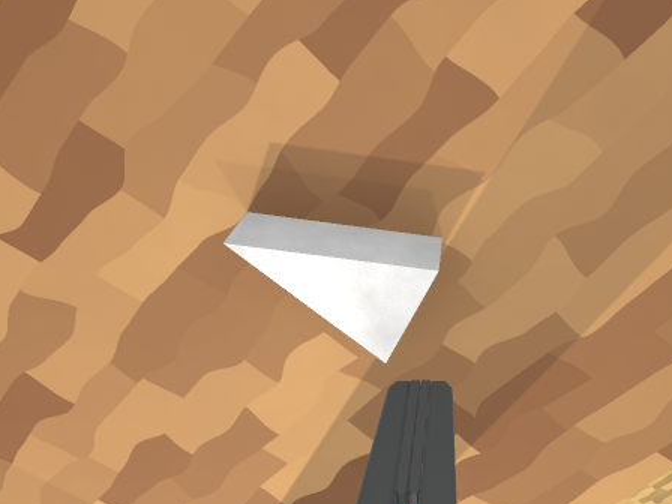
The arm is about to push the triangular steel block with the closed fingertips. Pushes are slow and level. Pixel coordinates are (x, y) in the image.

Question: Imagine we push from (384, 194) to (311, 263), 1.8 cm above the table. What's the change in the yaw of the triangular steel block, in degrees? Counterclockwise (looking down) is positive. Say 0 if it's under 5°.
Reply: 23
